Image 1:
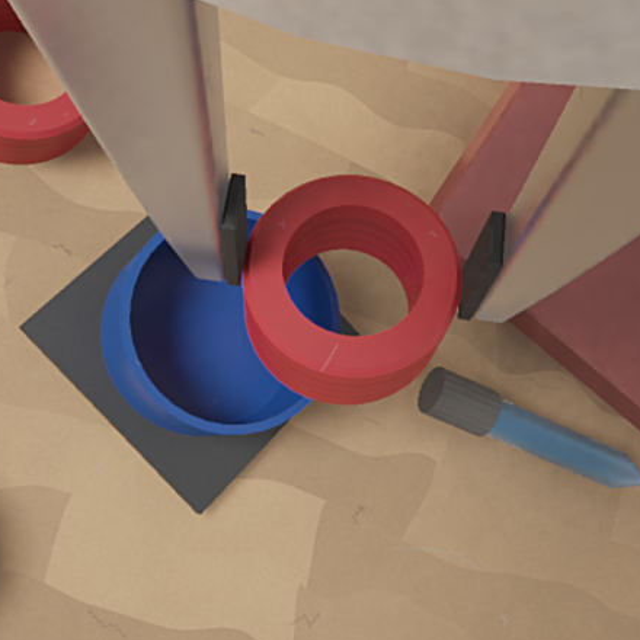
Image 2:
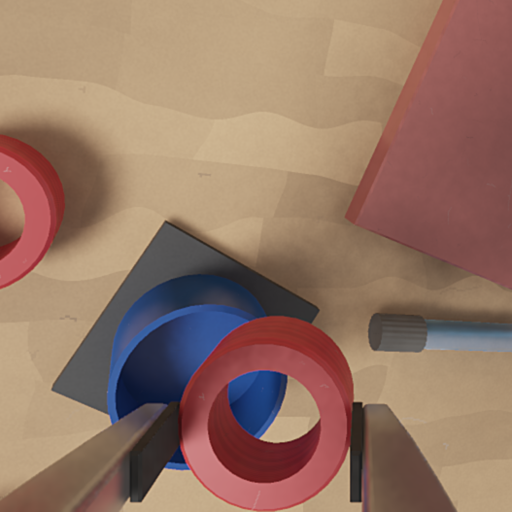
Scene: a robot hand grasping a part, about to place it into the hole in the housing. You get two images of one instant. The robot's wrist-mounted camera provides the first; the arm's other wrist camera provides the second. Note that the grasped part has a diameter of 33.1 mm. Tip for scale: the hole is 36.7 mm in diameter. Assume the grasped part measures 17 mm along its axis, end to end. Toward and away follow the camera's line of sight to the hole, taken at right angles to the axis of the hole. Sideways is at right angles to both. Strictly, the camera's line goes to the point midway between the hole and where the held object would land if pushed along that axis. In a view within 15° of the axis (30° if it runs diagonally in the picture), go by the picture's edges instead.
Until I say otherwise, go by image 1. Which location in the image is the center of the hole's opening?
x=235, y=318
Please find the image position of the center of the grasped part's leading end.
x=344, y=308
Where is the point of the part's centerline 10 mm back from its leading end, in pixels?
x=349, y=285
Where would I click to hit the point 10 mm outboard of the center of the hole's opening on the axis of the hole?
x=252, y=310
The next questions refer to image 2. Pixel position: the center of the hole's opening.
x=201, y=388
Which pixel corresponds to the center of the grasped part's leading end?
x=277, y=392
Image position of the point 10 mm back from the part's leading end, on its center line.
x=269, y=411
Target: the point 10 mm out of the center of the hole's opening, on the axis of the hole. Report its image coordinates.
x=206, y=411
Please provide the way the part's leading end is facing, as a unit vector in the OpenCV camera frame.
[0.00, 0.00, 1.00]
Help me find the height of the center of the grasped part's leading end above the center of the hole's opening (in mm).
13.2 mm
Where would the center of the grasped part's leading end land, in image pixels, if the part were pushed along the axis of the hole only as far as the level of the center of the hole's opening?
x=265, y=365
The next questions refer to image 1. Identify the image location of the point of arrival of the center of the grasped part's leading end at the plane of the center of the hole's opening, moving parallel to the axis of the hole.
x=315, y=318
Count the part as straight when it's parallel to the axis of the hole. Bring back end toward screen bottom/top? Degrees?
Toward screen bottom, 18°
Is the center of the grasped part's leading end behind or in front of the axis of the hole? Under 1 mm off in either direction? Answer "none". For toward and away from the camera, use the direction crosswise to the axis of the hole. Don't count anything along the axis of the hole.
behind
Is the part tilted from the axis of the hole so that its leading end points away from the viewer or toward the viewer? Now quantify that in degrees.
away, 12 degrees
